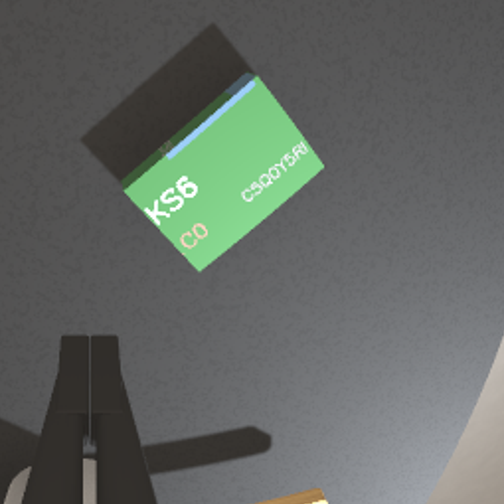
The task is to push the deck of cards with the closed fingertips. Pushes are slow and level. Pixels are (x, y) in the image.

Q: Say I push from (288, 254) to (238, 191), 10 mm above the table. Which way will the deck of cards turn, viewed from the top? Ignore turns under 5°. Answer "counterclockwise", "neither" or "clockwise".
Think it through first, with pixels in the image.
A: In the image, it goes mostly up.
The center of mass is at (224, 173).
The push's line passes through the center of mass.
Pushing up, through the center of mass, slides it with almost no turn.
Answer: neither
